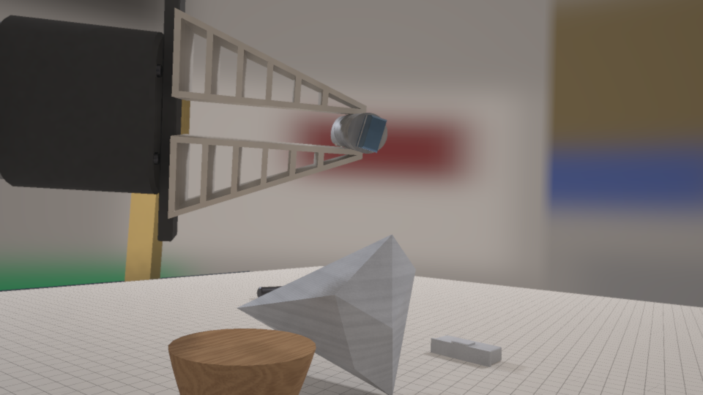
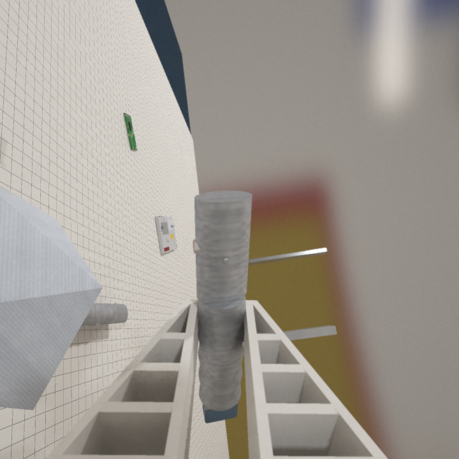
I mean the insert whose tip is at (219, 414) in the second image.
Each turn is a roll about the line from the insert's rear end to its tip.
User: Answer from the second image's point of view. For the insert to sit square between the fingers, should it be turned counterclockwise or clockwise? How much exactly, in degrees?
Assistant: clockwise, 13°

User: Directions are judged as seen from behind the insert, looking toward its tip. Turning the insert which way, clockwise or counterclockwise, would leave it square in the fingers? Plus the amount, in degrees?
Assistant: clockwise, 13°

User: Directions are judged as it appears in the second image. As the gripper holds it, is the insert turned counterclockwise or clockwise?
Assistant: counterclockwise

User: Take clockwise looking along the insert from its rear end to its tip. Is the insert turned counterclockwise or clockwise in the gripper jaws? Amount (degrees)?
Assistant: counterclockwise, 13°

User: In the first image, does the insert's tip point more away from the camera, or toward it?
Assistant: toward
